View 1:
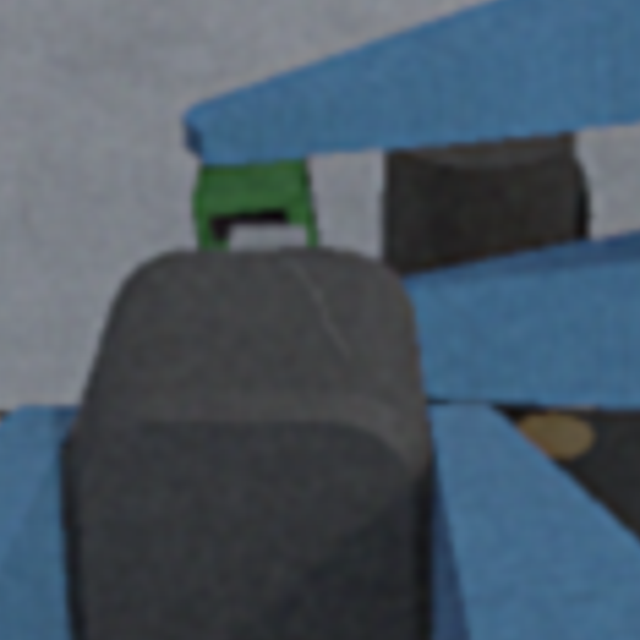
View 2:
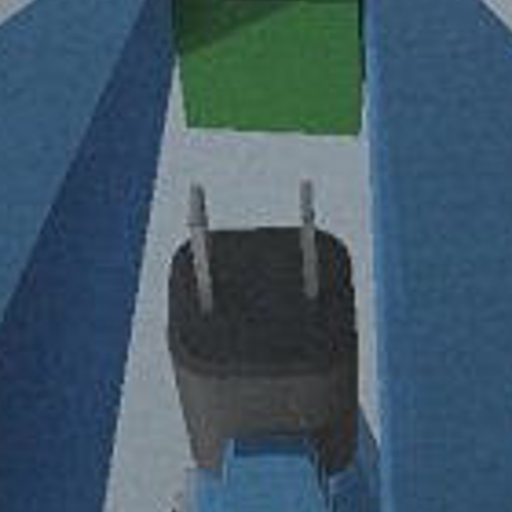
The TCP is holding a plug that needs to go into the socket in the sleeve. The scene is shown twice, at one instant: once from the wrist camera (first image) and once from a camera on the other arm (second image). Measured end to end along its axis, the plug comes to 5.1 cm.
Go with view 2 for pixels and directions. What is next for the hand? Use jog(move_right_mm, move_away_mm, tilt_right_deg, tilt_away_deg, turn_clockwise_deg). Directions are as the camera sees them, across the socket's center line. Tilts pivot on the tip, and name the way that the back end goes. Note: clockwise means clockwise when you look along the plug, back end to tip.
jog(4.0, 1.5, 0, 0, -7)
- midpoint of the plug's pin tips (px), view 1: (271, 303)
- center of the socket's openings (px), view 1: (258, 288)
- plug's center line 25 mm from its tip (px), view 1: (261, 413)
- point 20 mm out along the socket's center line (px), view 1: (250, 363)
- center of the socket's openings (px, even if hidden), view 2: (278, 99)
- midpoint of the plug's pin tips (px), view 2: (250, 202)
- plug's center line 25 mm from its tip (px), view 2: (263, 319)
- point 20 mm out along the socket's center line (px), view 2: (286, 212)
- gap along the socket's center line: 16 mm
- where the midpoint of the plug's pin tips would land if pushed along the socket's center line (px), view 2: (241, 112)
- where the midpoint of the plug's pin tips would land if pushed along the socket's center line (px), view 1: (276, 248)
